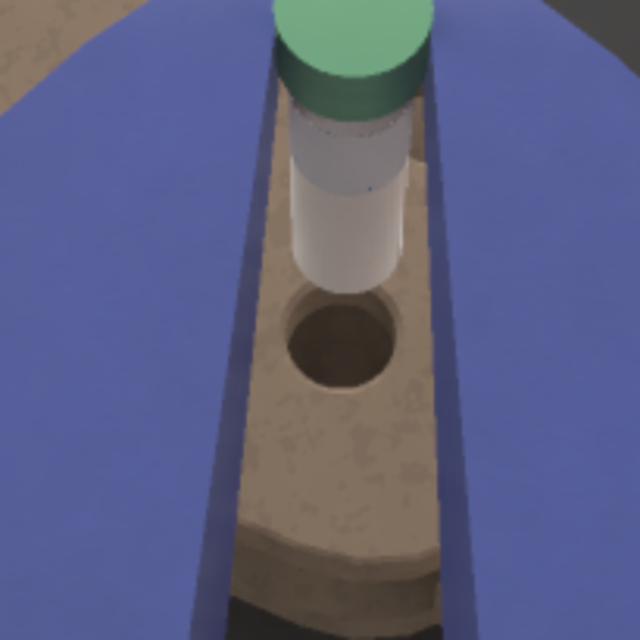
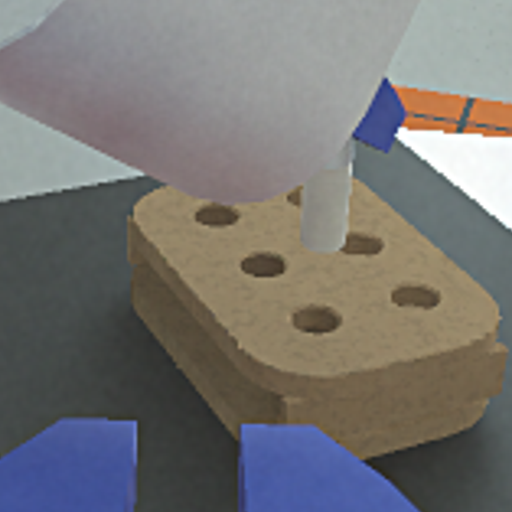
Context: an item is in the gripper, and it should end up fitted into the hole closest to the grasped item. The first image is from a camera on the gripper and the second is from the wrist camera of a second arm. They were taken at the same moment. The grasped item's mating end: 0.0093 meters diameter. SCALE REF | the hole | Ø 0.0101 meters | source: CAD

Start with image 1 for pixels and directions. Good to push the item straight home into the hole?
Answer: Yes. It's lined up and straight, so guide it straight in.
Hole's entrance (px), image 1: (341, 332)
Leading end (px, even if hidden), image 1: (346, 246)
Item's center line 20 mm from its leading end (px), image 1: (349, 133)
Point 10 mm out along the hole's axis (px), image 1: (342, 286)
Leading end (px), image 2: (322, 242)
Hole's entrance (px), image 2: (315, 318)
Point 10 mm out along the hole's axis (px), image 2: (318, 276)
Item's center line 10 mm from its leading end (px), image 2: (325, 198)
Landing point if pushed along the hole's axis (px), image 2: (316, 319)
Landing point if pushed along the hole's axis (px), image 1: (344, 332)

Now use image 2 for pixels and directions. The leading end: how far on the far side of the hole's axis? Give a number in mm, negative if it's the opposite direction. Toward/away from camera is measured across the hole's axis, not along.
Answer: -0.2
